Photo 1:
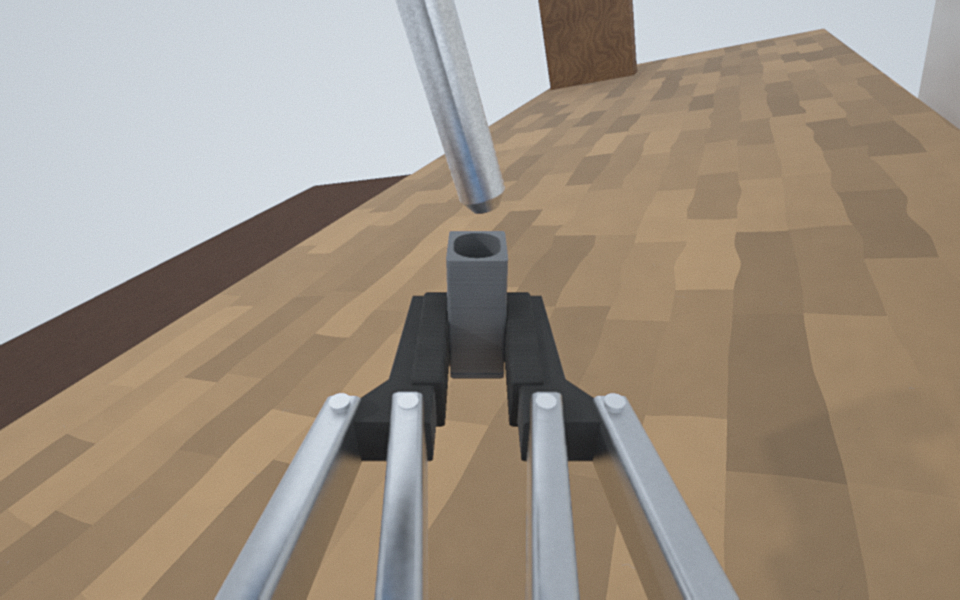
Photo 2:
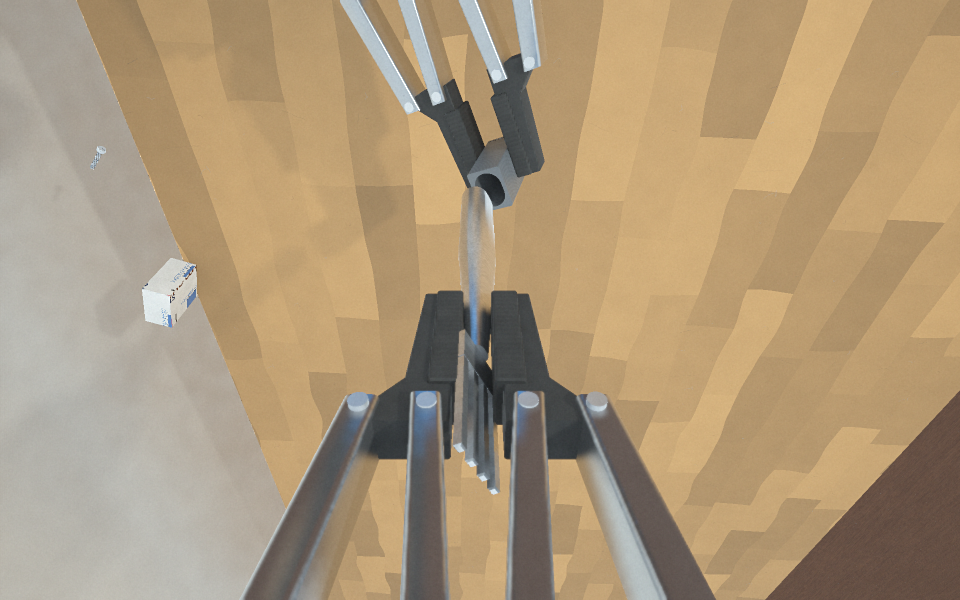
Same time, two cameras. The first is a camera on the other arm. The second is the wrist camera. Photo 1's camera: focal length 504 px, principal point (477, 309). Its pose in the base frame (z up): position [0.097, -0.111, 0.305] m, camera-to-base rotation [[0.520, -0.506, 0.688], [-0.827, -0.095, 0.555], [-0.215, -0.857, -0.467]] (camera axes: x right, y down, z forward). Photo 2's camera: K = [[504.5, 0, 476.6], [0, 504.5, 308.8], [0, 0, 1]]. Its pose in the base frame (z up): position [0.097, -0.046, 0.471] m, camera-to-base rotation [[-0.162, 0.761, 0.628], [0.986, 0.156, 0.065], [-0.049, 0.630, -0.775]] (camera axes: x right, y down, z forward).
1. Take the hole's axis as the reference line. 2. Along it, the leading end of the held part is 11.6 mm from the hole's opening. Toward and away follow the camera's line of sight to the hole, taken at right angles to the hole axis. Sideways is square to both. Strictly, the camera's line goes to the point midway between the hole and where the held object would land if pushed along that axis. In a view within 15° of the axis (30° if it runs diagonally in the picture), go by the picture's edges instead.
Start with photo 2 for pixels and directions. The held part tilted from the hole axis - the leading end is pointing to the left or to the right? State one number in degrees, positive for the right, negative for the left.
-11
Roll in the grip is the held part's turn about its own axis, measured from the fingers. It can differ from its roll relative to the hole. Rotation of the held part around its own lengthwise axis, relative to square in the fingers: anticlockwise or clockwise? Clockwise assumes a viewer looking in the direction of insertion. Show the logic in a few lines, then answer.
Across its leading end, its midline runs from (470, 202) to (484, 196)
Square in the fingers, that would run from (469, 199) to (485, 199)
So it's rolled about 27° anticlockwise
Final answer: Anticlockwise
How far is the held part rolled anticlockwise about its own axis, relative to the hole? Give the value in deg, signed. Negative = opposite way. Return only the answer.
5
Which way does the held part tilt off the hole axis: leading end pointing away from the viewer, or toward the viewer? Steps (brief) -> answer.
Leading end at (477, 199)
50 mm back along its center line: (477, 254)
If it were straight, that would be at (441, 264)
The difference has a component of 21.7 px toward the viewer
At about 2.1 px/mm, that's 21.7 / 2.1 = 10.3 mm
Its rear end leans asin(10.3 / 50) = 12° that way, so its leading end points away from the viewer
Final answer: Away
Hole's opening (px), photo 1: (477, 244)
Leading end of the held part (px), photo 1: (486, 206)
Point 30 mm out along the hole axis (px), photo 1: (477, 130)
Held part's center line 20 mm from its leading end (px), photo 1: (462, 128)
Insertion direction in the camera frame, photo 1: [0.00, 0.86, 0.52]
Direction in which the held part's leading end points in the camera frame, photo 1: [0.28, 0.82, 0.49]
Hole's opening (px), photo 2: (490, 190)
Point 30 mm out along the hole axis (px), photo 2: (472, 224)
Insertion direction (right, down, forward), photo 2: [0.26, -0.64, 0.72]
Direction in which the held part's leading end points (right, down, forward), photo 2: [0.00, -0.58, 0.82]
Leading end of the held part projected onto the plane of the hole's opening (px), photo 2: (483, 187)
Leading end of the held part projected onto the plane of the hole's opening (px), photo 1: (485, 248)
